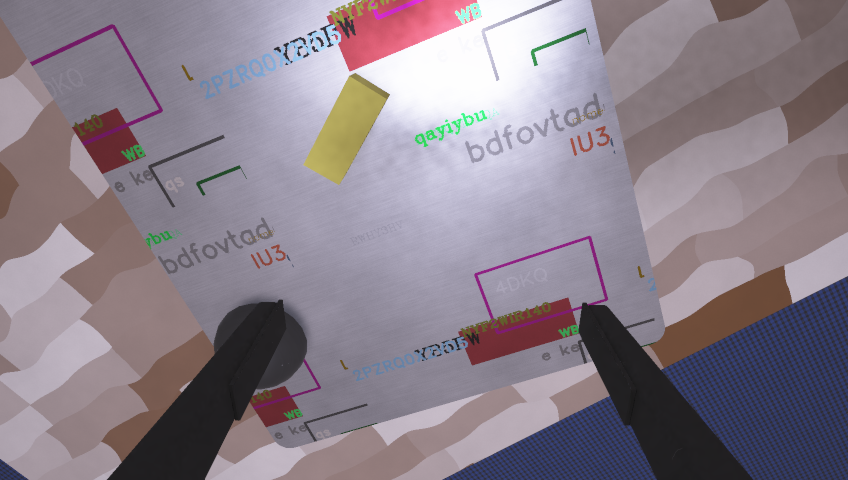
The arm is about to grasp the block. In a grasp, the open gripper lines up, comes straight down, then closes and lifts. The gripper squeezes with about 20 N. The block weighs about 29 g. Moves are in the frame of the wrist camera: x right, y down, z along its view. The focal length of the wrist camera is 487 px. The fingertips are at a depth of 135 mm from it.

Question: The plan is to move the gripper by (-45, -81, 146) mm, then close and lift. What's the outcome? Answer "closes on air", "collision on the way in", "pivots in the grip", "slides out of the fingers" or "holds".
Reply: holds

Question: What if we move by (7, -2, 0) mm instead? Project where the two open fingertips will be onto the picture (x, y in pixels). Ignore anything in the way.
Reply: (308, 305) and (603, 307)

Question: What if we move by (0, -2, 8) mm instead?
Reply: (292, 302) and (571, 304)

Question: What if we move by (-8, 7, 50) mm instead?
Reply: (300, 312) and (515, 314)
